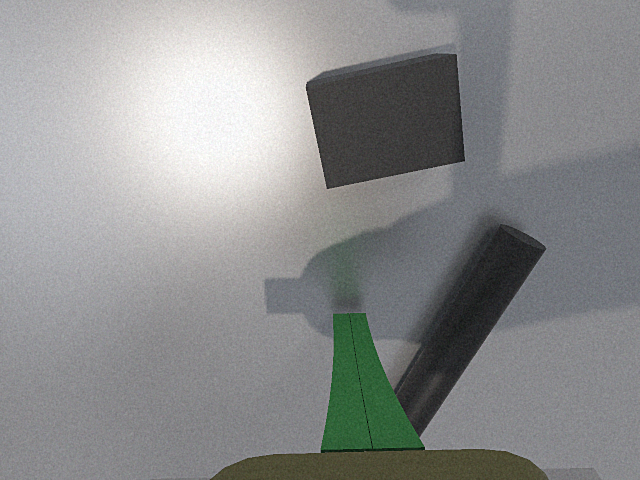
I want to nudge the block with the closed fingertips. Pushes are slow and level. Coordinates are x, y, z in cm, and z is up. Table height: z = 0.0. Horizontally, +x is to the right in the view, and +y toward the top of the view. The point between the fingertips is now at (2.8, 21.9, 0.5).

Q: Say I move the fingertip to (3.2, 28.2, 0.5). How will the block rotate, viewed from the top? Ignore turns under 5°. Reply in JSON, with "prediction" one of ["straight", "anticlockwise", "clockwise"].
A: {"prediction": "clockwise"}
